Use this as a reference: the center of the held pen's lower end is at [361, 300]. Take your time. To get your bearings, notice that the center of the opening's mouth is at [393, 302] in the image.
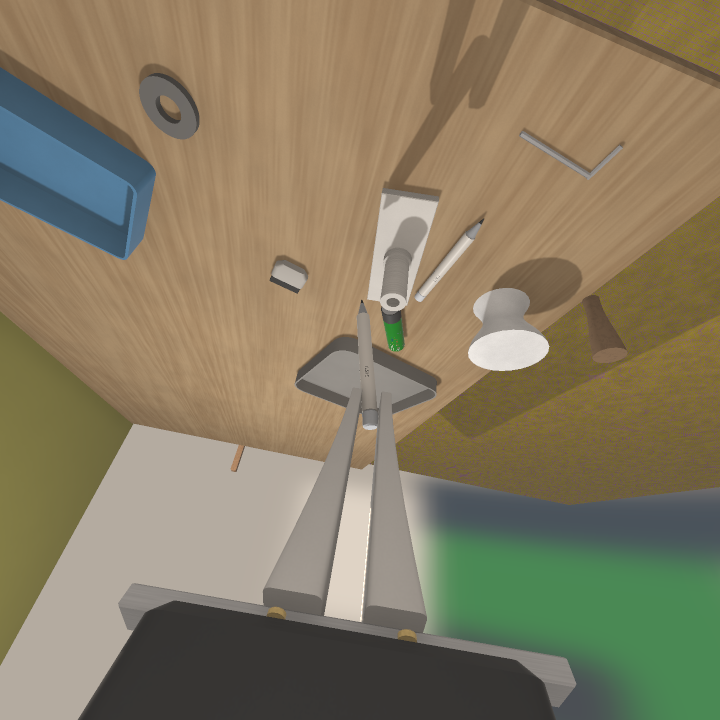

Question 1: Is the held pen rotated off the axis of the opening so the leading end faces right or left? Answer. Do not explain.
left
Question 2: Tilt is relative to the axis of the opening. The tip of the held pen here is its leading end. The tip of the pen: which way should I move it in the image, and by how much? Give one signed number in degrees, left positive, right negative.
-10.8°
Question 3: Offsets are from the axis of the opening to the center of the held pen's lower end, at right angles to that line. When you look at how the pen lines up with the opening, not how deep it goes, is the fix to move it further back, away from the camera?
Yes
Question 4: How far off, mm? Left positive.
25.1 mm
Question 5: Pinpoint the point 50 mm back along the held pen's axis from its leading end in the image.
[365, 353]
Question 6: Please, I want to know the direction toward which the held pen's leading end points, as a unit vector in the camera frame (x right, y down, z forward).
[-0.05, -0.84, 0.54]
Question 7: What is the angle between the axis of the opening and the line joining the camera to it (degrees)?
47.9°
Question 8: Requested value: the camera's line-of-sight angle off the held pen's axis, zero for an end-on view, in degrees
48.1°
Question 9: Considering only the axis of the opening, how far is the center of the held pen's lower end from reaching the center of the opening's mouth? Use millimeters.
8.8 mm
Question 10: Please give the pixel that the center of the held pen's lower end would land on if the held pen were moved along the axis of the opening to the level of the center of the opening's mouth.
[363, 292]
